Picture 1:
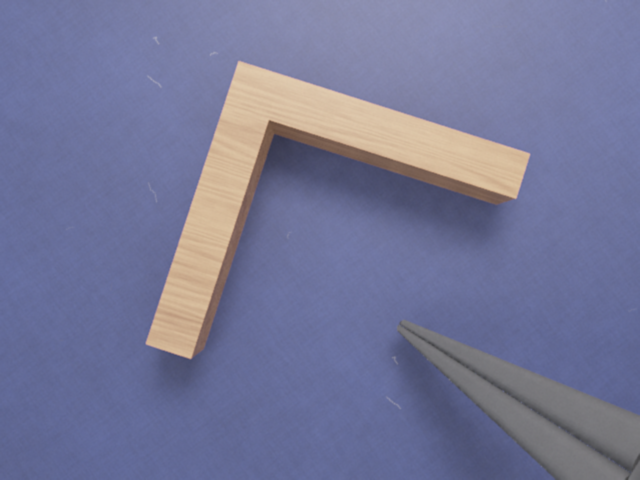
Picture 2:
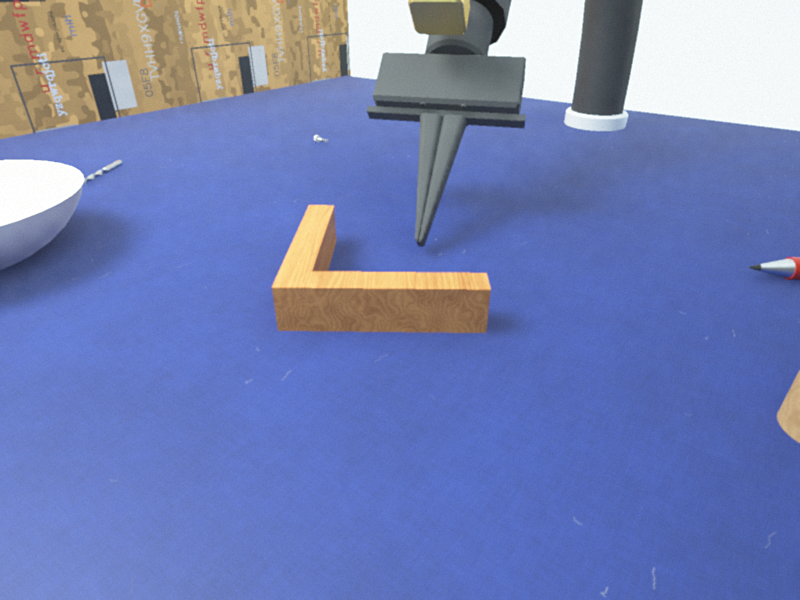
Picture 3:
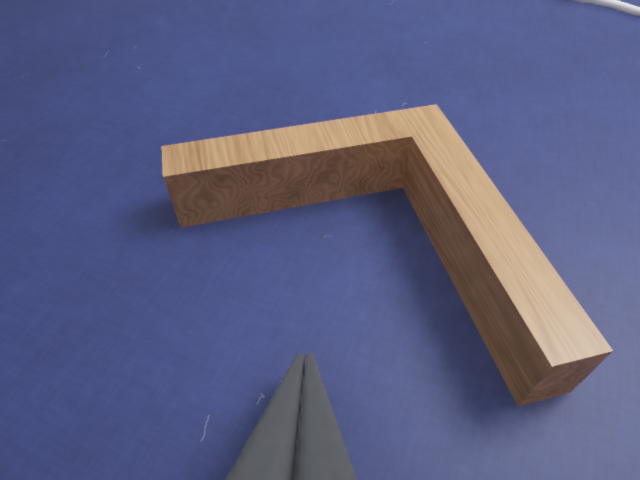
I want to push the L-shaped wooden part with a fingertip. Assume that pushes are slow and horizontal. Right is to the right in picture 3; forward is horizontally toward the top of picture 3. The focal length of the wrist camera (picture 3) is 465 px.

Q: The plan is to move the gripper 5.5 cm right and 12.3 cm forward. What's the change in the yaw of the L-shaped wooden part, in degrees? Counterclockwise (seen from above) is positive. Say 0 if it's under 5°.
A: 0

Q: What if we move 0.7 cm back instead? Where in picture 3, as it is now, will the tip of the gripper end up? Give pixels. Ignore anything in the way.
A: (304, 389)

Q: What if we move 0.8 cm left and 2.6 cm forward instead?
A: (285, 306)

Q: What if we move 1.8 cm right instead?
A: (356, 370)
